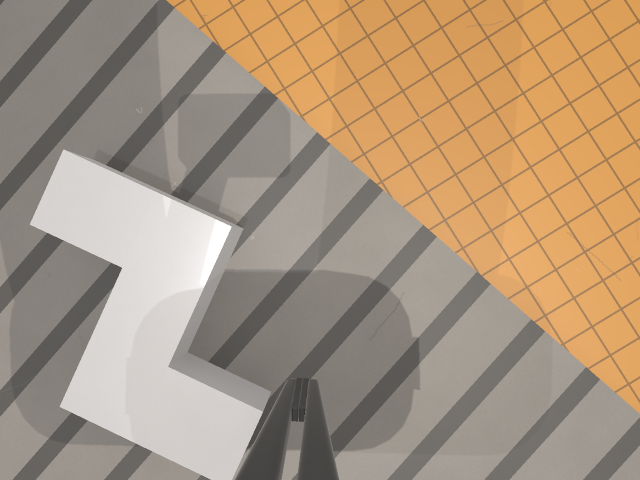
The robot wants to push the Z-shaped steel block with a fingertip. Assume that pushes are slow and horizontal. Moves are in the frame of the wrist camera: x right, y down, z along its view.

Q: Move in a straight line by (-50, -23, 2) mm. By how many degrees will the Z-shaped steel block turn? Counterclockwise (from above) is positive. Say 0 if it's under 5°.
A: 0

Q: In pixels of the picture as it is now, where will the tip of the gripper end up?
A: (154, 314)
